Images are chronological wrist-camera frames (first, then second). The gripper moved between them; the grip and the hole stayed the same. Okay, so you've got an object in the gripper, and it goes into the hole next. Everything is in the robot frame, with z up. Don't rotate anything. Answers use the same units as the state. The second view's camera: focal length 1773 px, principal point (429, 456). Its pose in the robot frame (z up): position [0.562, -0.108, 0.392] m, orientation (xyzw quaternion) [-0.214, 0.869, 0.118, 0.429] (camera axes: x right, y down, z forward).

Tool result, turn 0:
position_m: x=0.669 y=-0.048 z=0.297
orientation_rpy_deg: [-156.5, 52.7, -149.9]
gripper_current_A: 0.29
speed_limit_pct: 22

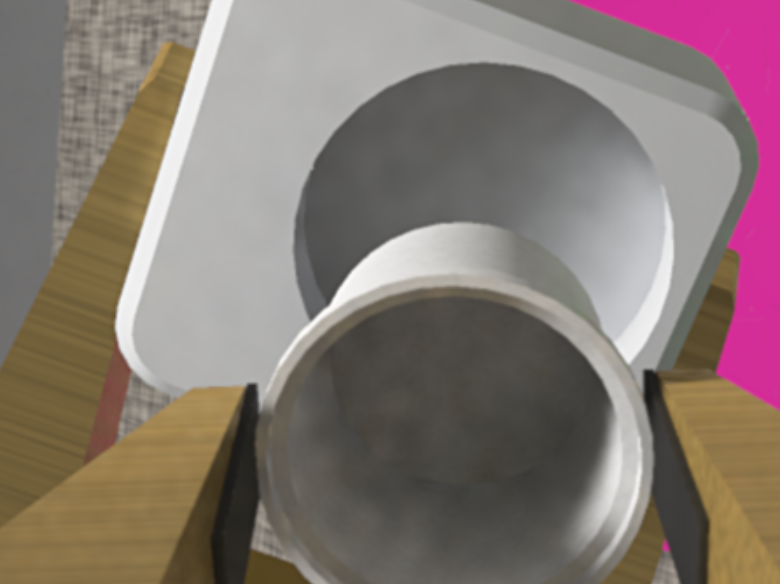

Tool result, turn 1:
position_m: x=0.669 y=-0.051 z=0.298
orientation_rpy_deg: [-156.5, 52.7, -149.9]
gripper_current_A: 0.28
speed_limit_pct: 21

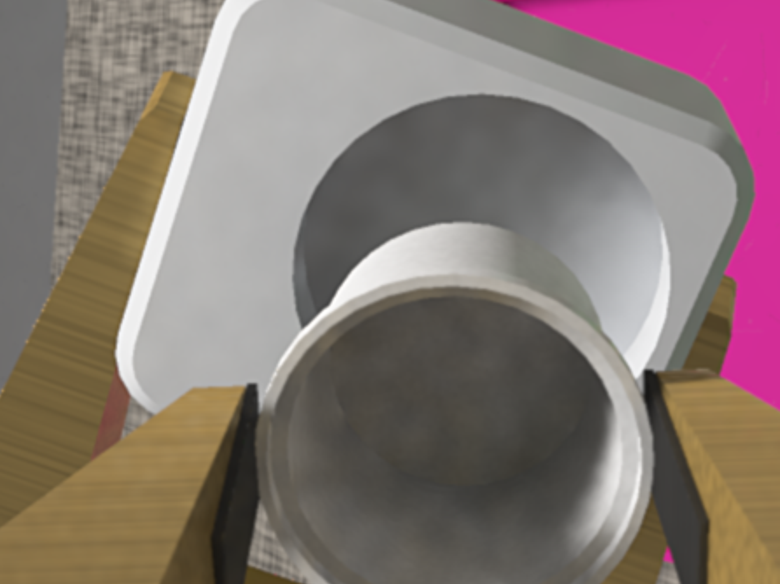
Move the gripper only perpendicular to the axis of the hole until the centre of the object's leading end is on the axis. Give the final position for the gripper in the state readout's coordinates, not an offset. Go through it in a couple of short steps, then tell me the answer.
Now at x=0.669 y=-0.051 z=0.298
Move by x=0.000 y=-0.003 z=0.000
x: 0.669 + 0.000 = 0.669
y: -0.051 - 0.003 = -0.054
z: 0.298 + 0.000 = 0.298
Final answer: x=0.669 y=-0.054 z=0.298
